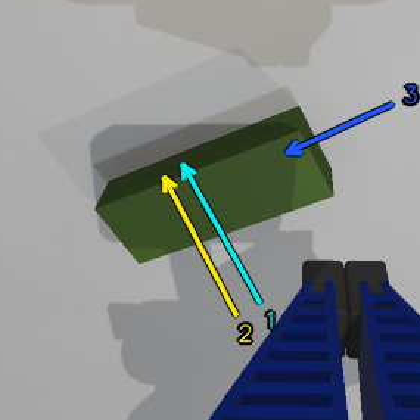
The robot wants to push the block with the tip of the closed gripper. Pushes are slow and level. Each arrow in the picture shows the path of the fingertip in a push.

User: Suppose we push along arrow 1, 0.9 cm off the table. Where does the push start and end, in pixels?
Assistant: From [259, 302] to [183, 165]

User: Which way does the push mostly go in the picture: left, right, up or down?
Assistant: up

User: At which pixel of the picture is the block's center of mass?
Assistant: [215, 188]

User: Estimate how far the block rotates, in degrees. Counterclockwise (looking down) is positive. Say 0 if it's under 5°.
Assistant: -25
